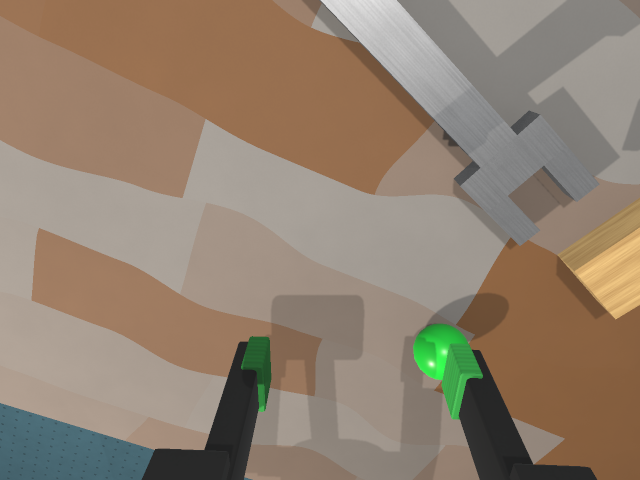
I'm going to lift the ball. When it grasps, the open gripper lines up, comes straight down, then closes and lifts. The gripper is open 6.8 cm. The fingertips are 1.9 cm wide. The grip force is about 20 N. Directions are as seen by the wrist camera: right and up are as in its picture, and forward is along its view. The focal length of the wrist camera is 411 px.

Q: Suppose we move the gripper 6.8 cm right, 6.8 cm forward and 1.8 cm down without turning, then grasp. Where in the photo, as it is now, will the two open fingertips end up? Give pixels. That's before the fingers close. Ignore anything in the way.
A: (406, 355) and (529, 360)

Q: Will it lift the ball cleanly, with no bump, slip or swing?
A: No.
